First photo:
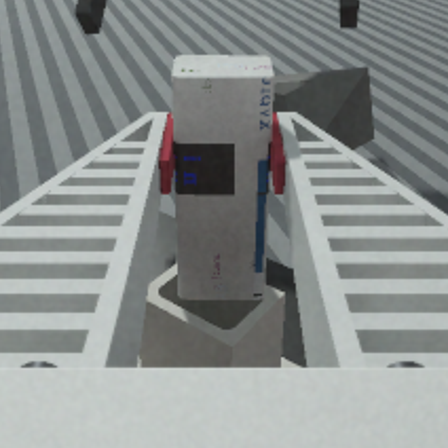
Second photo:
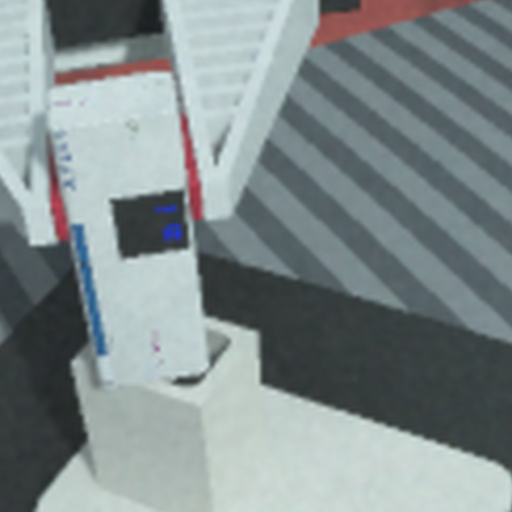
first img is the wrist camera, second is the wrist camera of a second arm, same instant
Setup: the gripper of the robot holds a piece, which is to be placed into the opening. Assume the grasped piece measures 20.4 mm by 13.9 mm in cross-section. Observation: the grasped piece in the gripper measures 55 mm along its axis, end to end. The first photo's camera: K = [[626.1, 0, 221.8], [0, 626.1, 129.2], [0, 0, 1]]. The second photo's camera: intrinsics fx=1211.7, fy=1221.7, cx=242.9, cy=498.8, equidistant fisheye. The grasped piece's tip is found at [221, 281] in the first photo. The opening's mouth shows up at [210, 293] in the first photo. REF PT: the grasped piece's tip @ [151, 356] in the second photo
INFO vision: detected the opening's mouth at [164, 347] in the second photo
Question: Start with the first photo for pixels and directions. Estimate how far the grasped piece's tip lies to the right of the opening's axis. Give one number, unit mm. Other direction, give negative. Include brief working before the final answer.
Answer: Lower end at [221, 281], opening at [210, 293]
Gap along the axis ≈ 1.2 mm
Pushed straight in, it lands at [221, 284]
Its miss has a component of 10.4 px to the right
Scale that way ≈ 4.14 px/mm
Offset = 10.4 / 4.14 = 2.5 mm
So: +2.5

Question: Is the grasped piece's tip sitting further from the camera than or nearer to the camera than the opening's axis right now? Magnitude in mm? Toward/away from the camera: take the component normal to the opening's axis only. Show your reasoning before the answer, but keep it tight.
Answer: The first photo: lower end at [221, 281], opening at [210, 293]
The second photo: lower end at [151, 356], opening at [164, 347]
Let g be the gap along the axis, d the offset away from the first photo's camera, and s the offset to the right in the first photo
s ≈ 2.5 mm
In the first photo it looks 3.0 mm out along the axis: 0.77 g + 0.64 d - 0.01 s = 3.0
In the second photo it looks -1.3 mm out along the axis: 0.75 g - 0.66 d = -1.3
Solving: g = 1.2 mm, d = 3.3 mm
So: 3.3 mm further

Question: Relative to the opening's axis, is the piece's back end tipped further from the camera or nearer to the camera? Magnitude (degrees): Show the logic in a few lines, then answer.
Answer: If it were straight, the piece would be seen about 51° from end-on
It's seen about 51° from end-on
Its back end leans 51 - 51 = 0°
So: 0°

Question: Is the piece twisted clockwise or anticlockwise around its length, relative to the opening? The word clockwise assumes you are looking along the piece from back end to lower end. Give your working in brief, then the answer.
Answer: Across its lower end, its midline runs from [179, 280] to [263, 281]
Matched to the opening, that would run from [188, 265] to [256, 297]
So it's rolled about 37° anticlockwise
So: anticlockwise

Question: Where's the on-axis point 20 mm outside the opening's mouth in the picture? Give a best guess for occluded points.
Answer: [210, 223]

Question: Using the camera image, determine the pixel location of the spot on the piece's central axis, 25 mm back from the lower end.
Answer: [221, 192]

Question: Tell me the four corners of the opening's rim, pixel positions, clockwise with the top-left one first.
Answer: [153, 292], [195, 260], [268, 294], [229, 333]

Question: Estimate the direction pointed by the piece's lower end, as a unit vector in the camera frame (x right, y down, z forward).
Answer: [-0.01, 0.91, 0.42]

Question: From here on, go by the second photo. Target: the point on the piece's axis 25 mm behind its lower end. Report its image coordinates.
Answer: [134, 249]

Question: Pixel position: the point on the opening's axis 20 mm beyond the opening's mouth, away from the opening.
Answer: [151, 263]

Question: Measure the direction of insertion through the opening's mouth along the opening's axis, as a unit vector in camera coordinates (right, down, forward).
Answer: [0.07, 0.66, 0.75]

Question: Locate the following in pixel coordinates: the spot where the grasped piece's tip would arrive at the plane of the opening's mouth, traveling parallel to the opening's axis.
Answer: [152, 360]

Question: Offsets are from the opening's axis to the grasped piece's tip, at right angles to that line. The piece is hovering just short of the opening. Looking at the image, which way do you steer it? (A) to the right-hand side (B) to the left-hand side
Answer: A

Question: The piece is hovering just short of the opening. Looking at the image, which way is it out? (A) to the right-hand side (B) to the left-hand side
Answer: B
